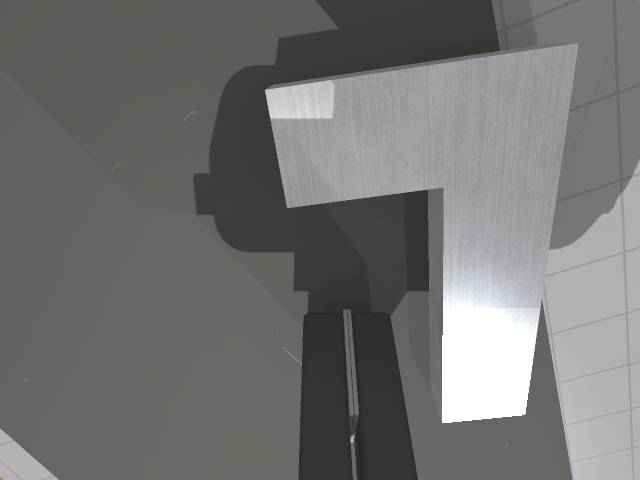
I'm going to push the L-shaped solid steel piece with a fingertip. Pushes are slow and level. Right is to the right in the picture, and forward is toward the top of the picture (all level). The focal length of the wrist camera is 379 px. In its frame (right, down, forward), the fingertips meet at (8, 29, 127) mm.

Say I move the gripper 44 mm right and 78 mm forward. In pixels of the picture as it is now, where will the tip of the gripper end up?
(533, 72)

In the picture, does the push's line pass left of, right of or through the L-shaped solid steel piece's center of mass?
Left of it

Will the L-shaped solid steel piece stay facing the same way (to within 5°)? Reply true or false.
false

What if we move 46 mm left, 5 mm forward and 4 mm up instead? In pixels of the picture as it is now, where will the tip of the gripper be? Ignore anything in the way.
(200, 322)

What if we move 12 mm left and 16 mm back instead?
(311, 363)
